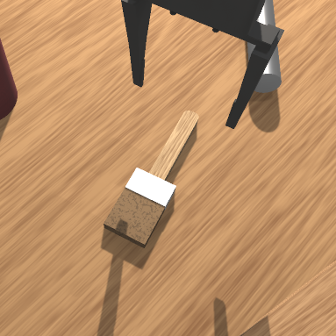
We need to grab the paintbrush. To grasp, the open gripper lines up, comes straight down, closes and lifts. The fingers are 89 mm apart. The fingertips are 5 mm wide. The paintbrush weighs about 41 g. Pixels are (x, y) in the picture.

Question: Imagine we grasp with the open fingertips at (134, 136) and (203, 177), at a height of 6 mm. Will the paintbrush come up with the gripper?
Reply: Yes
